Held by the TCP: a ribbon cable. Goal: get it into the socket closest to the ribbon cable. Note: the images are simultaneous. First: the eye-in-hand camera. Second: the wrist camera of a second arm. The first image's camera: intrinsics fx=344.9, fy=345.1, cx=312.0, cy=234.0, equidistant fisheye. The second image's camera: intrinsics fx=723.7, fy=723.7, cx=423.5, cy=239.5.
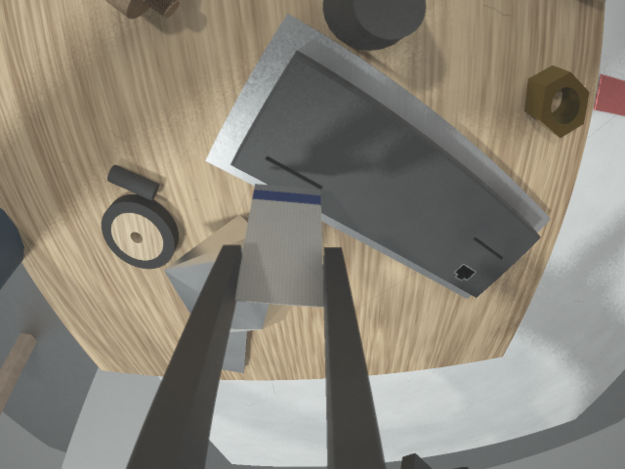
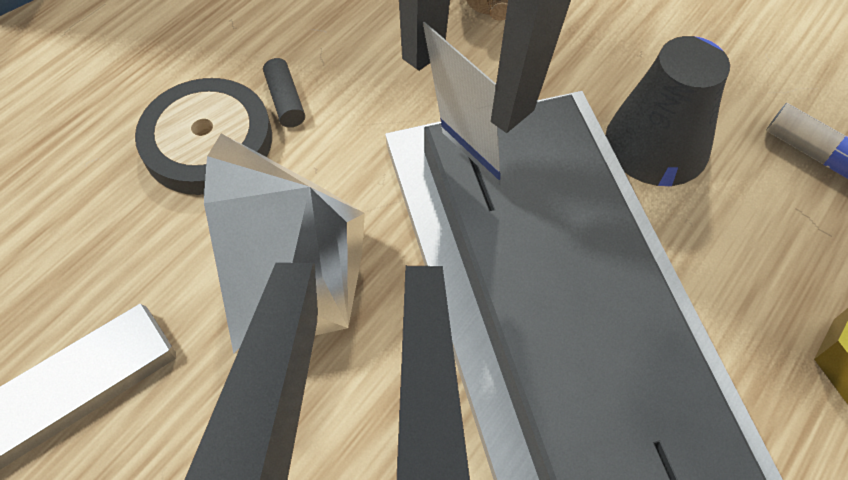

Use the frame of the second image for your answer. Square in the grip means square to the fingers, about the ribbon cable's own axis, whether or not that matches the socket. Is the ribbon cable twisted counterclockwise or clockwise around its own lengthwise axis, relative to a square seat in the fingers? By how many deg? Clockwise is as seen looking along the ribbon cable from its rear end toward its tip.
clockwise, 6.0°

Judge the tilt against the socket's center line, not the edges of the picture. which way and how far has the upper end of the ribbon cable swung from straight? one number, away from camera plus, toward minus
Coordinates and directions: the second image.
-8.9°

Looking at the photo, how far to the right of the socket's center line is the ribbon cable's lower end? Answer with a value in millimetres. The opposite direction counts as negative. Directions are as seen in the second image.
-3

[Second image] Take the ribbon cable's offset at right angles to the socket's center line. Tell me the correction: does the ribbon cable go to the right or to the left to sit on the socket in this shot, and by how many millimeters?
To the right, 3 millimeters

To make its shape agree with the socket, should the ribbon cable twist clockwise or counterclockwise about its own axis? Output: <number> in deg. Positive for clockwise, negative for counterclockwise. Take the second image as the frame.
24.8

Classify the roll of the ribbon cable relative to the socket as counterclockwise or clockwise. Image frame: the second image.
counterclockwise

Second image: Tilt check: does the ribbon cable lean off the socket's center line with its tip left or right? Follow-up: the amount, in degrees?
right, 5.9°
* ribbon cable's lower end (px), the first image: (287, 187)
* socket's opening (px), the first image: (294, 173)
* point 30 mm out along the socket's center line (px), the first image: (291, 207)
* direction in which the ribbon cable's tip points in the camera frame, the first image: [0.00, -0.73, 0.69]
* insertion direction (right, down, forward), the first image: [0.00, -0.59, 0.81]
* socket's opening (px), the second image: (478, 176)
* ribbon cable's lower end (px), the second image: (471, 158)
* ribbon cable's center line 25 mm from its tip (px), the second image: (466, 119)
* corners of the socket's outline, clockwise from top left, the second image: (463, 144), (468, 143), (494, 209), (489, 210)
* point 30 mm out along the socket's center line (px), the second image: (485, 121)
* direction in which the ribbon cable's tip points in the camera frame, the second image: [0.12, 0.38, 0.92]
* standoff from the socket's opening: 10 mm
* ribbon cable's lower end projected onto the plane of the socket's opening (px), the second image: (469, 174)
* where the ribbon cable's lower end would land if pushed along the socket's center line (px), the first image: (289, 177)

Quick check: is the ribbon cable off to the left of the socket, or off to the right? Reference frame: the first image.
It's off to the left.

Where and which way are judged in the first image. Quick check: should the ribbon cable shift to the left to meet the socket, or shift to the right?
It should shift to the right.
